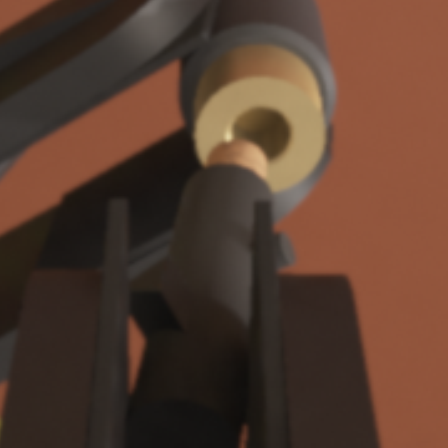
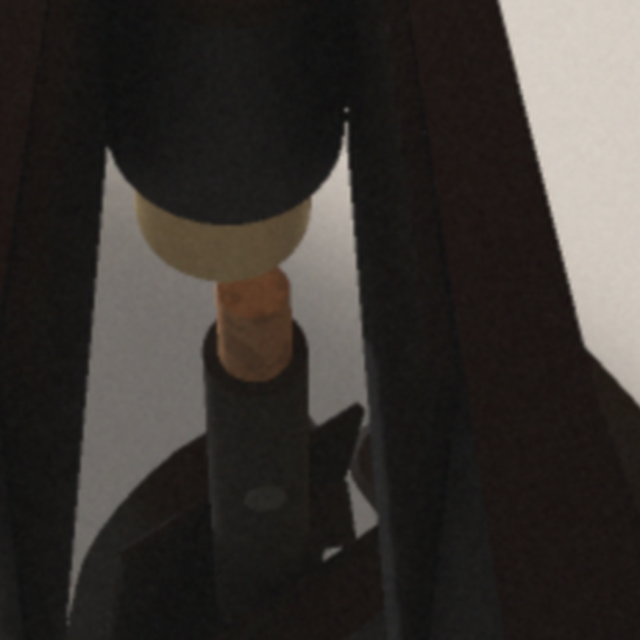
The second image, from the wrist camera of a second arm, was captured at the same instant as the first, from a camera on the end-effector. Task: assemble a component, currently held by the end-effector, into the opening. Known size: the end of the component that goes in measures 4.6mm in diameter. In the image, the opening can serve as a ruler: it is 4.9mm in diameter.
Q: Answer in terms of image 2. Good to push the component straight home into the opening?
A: Not yet. Tilt the component's back end 3° left and 6° away from the camera, pivoting on its tip. Shift the component 2 mm left and 1 mm away from the camera. Then push it straight in.
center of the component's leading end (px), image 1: [236, 165]
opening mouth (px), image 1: [260, 136]
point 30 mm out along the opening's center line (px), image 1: [279, 351]
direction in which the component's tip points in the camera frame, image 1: [0.13, -0.43, 0.89]
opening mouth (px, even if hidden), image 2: [223, 202]
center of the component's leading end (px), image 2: [253, 287]
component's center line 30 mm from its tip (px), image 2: [262, 569]
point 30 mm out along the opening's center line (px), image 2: [216, 459]
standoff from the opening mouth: 7 mm
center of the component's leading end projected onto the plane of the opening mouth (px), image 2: [256, 220]
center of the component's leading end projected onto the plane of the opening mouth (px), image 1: [234, 126]
